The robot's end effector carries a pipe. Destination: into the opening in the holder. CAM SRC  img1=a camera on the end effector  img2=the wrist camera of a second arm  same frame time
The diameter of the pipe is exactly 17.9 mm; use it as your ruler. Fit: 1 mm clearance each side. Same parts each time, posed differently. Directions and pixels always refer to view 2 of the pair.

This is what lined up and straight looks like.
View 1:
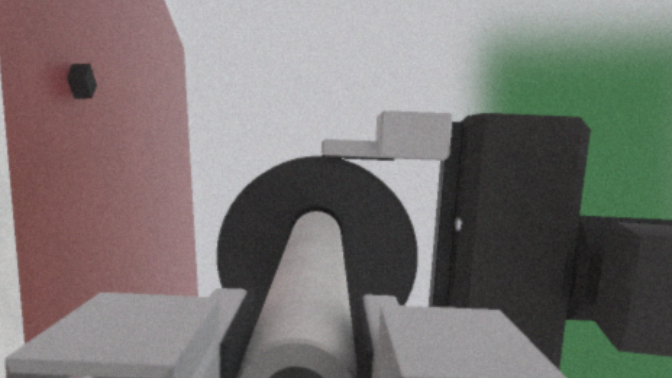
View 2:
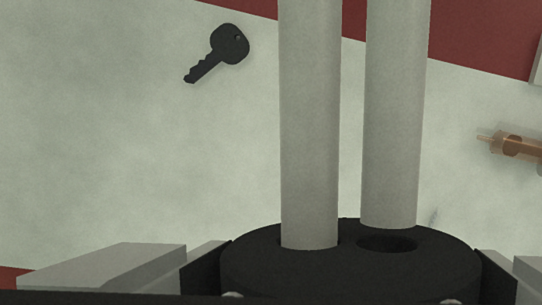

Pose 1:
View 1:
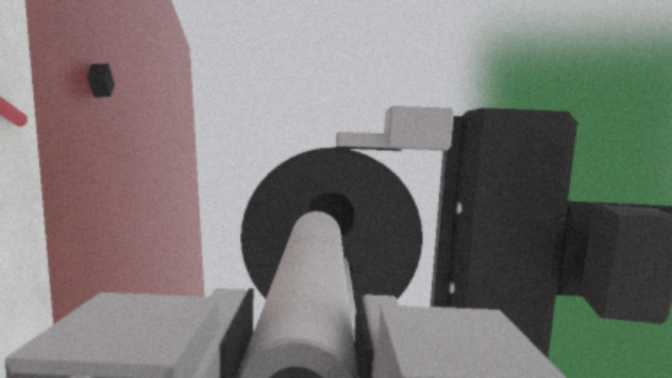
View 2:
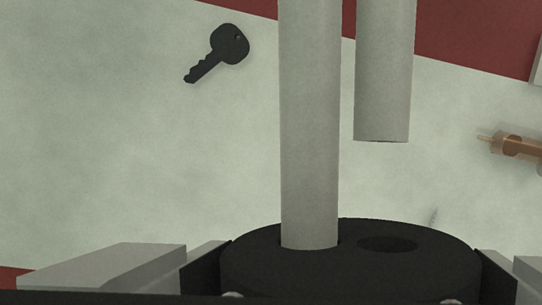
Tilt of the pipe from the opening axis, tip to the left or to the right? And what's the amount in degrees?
0°
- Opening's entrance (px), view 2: (386,242)
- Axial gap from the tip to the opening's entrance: 32.0 mm

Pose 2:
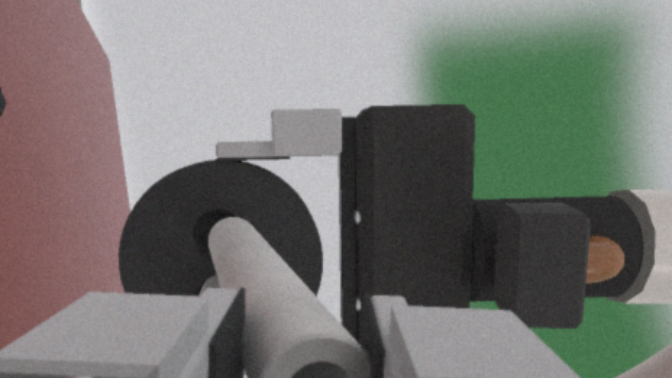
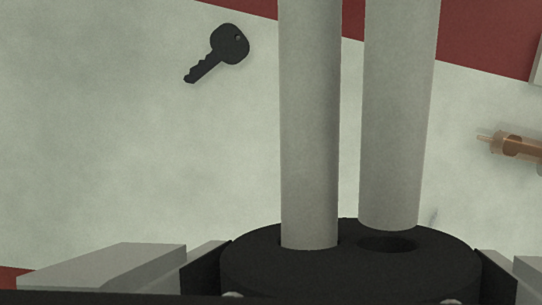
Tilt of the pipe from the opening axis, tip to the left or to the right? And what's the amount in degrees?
1° left
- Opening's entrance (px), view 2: (386,242)
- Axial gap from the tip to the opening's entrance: 9.1 mm

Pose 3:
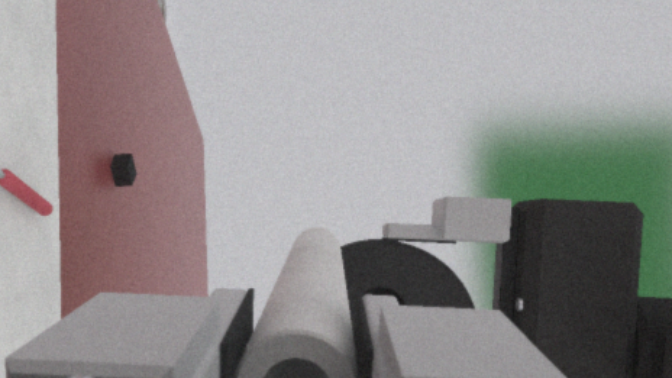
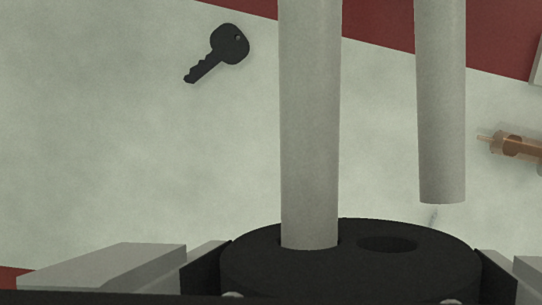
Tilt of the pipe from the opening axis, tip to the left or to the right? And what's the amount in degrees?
5° right
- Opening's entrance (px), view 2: (386,242)
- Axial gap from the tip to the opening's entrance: 10.6 mm

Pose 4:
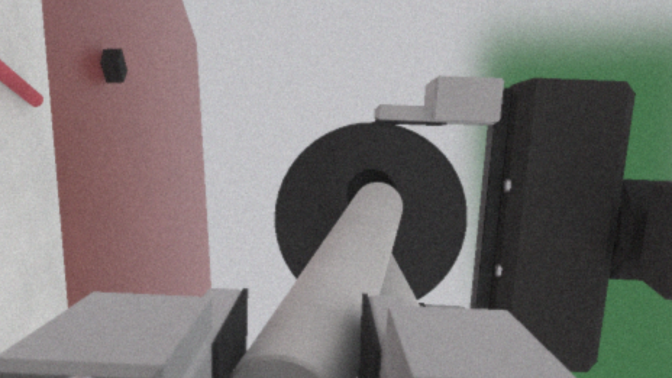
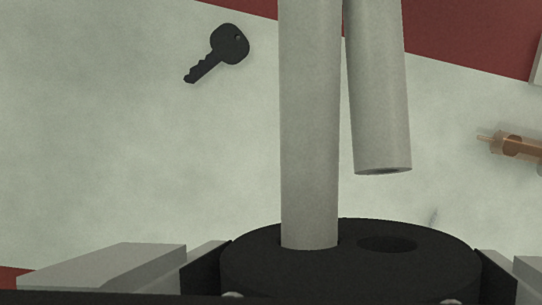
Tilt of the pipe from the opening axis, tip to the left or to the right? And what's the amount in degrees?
7° right
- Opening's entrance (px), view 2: (386,242)
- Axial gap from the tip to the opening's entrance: 22.8 mm
